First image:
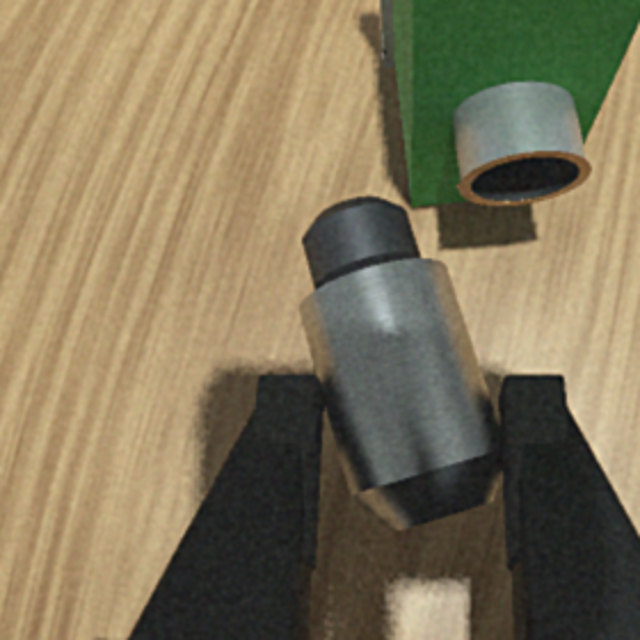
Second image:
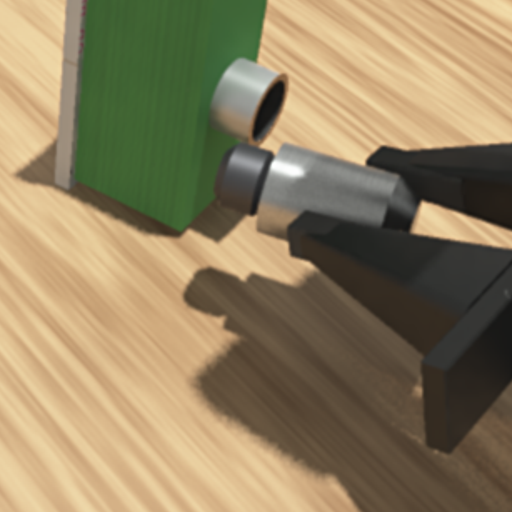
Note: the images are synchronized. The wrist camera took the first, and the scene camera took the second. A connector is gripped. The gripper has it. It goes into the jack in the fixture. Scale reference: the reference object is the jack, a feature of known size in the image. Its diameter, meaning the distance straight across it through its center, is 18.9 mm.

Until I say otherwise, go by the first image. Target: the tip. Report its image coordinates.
(350, 213)
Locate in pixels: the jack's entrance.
(525, 180)
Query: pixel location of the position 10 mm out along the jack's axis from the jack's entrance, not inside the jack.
(534, 235)
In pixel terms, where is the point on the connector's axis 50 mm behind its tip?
(439, 505)
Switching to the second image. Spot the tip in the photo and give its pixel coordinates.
(222, 171)
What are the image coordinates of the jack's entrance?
(268, 111)
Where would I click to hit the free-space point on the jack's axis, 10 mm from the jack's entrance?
(300, 124)
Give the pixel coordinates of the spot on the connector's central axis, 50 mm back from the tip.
(406, 228)
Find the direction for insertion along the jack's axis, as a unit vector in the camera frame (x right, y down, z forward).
[-0.82, -0.39, 0.42]
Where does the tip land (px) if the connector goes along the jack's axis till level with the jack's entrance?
(214, 168)
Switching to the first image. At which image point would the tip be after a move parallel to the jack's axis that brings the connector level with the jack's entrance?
(349, 200)
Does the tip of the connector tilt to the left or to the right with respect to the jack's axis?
left
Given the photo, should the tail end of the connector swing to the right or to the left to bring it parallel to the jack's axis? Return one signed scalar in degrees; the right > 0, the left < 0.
-10.7
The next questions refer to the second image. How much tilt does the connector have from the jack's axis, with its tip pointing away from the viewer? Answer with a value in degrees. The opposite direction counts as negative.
-7.7
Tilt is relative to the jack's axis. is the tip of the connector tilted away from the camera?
no
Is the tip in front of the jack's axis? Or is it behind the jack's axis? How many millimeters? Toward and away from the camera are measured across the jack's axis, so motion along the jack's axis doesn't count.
in front, 22.1 mm
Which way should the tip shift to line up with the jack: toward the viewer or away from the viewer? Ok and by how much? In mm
away, 22.1 mm
